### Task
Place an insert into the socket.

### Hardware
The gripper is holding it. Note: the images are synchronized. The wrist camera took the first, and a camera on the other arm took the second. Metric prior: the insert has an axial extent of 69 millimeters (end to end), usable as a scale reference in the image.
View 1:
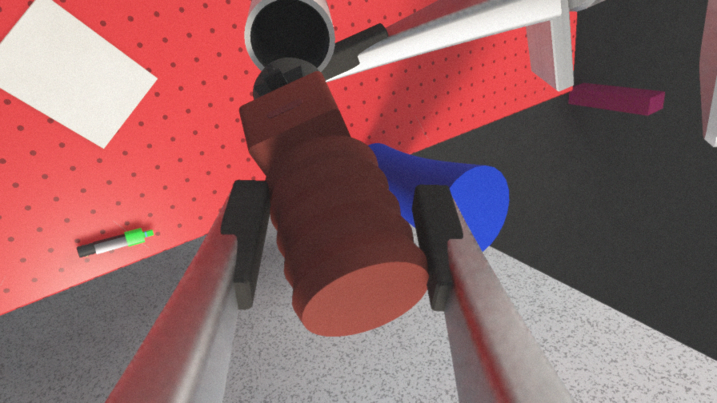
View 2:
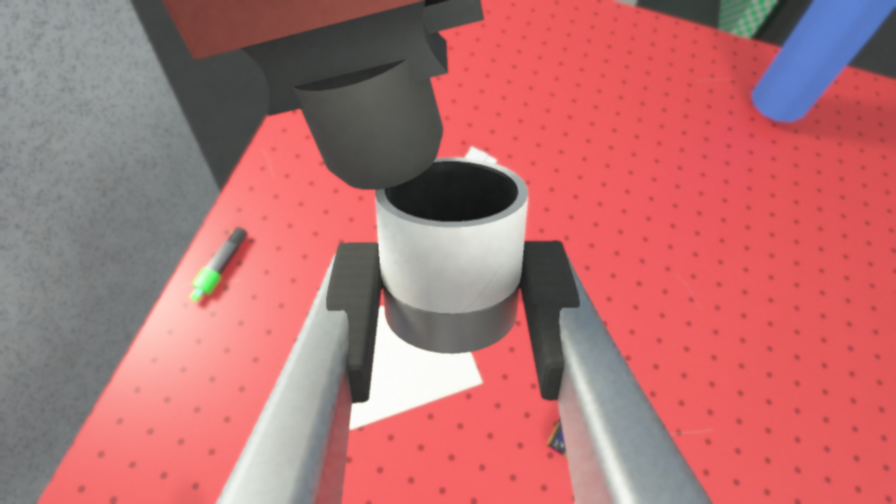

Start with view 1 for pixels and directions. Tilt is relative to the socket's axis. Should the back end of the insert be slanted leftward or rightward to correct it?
It should be slanted leftward.
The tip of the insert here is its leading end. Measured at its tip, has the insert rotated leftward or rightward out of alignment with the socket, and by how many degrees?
Leftward, 12°
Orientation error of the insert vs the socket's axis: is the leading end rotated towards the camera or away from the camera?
towards
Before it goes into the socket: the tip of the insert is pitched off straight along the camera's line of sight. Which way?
Toward the lens
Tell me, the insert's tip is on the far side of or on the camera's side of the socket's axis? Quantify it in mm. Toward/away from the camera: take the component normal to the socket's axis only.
far side, 11.3 mm
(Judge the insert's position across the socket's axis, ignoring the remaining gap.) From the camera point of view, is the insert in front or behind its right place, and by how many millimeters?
Behind, 11.3 mm
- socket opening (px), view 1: (290, 40)
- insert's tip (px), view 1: (286, 84)
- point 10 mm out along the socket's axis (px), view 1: (290, 54)
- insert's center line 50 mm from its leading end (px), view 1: (337, 221)
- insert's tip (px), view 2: (389, 159)
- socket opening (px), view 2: (451, 188)
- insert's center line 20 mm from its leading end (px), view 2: (346, 37)
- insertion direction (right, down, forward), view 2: [0.00, 0.84, 0.55]
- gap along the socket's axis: 2.2 mm
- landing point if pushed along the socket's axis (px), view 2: (390, 172)
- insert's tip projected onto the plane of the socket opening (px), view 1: (286, 81)
